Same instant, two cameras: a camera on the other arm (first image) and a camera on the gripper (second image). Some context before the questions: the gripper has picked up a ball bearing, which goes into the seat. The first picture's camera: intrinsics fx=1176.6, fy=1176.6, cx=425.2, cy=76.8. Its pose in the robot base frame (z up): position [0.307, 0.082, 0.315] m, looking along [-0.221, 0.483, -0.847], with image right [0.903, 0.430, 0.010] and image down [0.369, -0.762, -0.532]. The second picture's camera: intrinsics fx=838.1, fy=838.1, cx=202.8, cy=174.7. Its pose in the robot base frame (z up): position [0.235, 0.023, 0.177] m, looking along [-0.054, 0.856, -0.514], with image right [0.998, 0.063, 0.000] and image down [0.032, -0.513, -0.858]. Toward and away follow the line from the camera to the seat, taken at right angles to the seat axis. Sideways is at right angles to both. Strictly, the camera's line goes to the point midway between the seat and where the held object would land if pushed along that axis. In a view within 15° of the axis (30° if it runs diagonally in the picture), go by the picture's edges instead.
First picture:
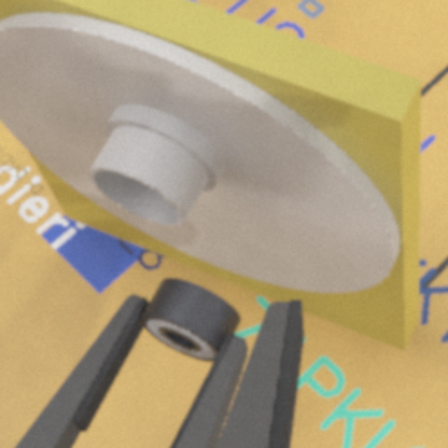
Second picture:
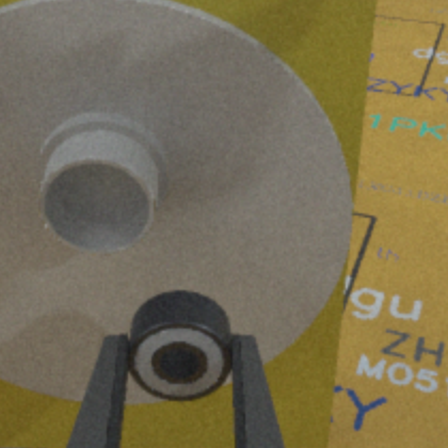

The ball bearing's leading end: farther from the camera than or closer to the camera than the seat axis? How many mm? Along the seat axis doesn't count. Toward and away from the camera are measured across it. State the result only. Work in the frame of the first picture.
16.1 mm farther
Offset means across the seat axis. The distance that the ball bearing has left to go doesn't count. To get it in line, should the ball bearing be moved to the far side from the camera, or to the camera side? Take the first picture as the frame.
To the camera side, 16.1 mm.
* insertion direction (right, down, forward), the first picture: [0.37, -0.78, 0.50]
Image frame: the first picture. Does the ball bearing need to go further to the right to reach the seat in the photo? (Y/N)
N
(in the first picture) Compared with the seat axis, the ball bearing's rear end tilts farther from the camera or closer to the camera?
closer
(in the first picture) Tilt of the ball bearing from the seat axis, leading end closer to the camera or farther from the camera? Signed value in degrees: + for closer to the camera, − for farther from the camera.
-2
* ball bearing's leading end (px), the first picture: (201, 301)
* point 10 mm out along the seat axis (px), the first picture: (112, 237)
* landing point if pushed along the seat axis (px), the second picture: (181, 301)
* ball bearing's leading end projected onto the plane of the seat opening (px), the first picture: (219, 267)
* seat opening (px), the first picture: (136, 197)
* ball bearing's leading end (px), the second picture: (180, 330)
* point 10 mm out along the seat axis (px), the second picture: (90, 238)
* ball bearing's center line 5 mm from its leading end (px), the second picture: (180, 347)
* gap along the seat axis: 8.9 mm
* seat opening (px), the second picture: (96, 208)
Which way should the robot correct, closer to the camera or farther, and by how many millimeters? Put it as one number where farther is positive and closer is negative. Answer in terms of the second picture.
-21.0 mm
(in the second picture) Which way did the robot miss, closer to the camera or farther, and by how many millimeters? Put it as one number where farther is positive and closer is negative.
+21.0 mm
